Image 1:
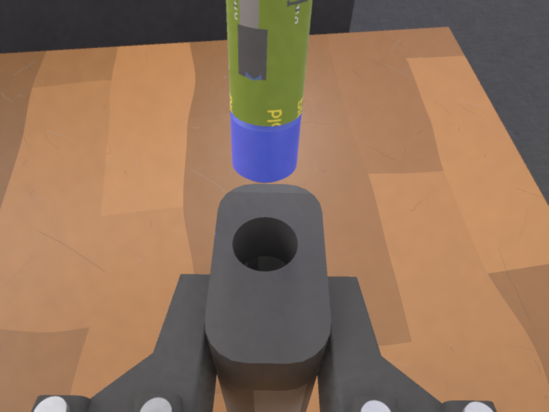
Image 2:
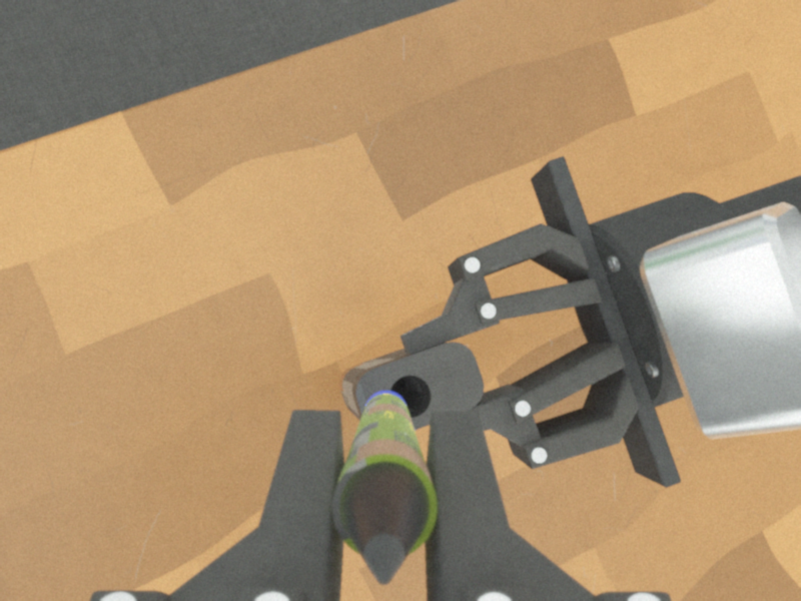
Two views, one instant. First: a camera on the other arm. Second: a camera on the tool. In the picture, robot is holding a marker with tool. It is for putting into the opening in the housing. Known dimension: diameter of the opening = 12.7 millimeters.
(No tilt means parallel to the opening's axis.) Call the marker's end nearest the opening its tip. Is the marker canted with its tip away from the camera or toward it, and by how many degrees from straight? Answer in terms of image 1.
Tip toward the camera, 8°
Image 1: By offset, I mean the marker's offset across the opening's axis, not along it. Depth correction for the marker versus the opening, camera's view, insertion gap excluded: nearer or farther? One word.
nearer
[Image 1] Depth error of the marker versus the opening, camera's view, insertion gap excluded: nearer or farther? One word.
farther
